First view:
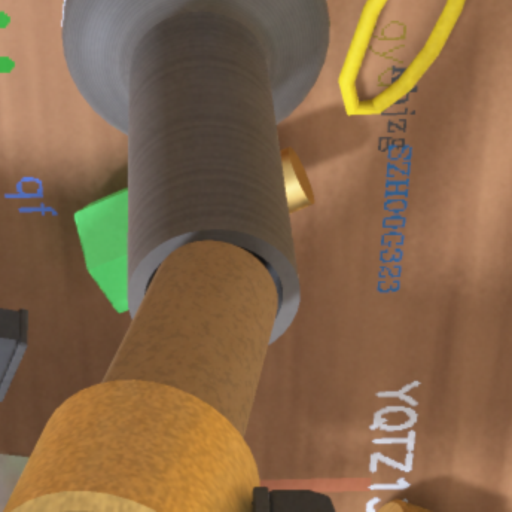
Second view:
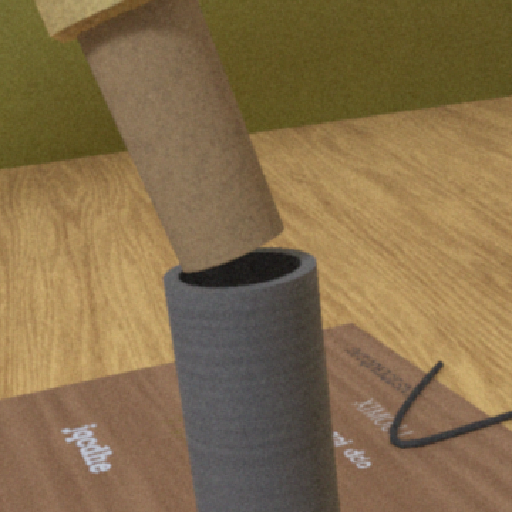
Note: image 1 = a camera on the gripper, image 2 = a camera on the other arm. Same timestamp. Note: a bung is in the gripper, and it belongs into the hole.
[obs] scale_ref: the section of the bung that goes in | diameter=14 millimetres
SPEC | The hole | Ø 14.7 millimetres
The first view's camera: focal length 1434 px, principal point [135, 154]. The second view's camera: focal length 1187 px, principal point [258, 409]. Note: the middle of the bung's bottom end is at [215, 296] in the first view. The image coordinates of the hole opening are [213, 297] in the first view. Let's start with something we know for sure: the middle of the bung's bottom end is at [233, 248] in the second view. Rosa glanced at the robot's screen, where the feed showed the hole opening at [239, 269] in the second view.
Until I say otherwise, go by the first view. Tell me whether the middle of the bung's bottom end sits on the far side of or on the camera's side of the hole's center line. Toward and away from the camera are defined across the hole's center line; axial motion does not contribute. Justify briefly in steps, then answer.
The first view: tip at [215, 296], hole at [213, 297]
The second view: tip at [233, 248], hole at [239, 269]
Let g be the gap along the axis, d the offset away from the first view's camera, and s the offset to the right in the first view
s ≈ 0.2 mm
In the first view it looks -0.2 mm out along the axis: 0.65 g + 0.76 d = -0.2
In the second view it looks 2.4 mm out along the axis: 0.96 g - 0.25 d + 0.09 s = 2.4
Solving: g = 2.0 mm, d = -2.0 mm
So: Camera's side

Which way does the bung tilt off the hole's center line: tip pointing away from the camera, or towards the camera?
Away

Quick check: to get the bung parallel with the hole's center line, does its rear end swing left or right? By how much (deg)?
Right, 13°
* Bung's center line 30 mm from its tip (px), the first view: [148, 474]
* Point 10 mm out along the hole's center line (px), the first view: [218, 362]
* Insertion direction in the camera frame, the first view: [0.00, -0.57, 0.82]
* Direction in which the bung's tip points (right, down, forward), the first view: [0.24, -0.43, 0.87]
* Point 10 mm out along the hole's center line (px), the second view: [229, 185]
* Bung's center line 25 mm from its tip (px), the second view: [148, 46]
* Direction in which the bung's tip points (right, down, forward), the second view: [0.38, 0.88, 0.29]
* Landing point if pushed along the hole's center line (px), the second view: [235, 265]
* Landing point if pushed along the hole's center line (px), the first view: [214, 283]
